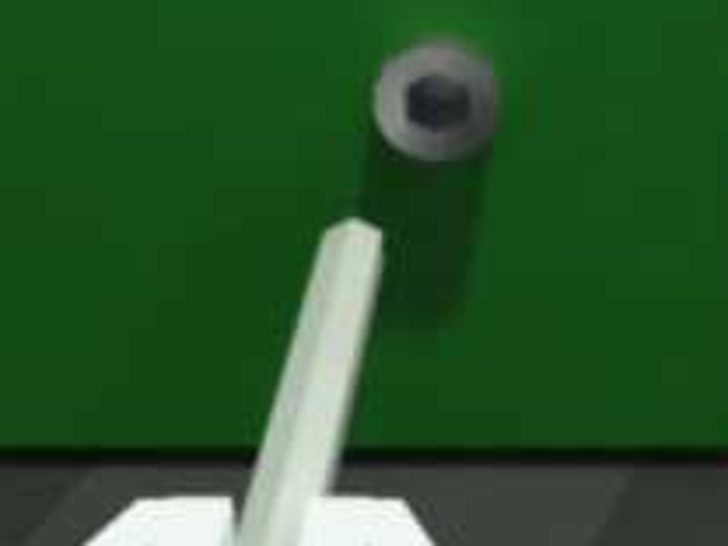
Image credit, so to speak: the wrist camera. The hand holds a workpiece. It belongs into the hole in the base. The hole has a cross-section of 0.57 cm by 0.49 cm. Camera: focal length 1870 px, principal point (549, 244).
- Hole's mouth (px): (436, 104)
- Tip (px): (354, 245)
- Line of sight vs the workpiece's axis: 29 deg
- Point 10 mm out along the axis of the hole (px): (429, 164)
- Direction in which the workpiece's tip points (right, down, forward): [0.03, -0.47, 0.88]
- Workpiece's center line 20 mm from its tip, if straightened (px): (326, 394)
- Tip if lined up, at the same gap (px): (432, 142)
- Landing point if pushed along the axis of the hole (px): (361, 204)
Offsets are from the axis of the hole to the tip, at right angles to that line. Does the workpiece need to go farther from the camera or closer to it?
Closer to the camera, by 9.6 mm.
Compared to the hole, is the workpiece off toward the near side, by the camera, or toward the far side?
Toward the far side, 9.6 mm.
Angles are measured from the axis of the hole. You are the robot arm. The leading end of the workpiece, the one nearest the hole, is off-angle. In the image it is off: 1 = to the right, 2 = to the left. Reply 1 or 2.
1
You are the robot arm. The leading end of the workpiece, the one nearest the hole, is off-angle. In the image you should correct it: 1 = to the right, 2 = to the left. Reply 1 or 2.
2
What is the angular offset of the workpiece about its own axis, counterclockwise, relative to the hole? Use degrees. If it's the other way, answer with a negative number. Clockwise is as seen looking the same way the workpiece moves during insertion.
0
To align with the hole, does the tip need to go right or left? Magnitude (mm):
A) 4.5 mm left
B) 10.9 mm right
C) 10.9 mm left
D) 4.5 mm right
D
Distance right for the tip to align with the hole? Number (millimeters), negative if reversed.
4.5
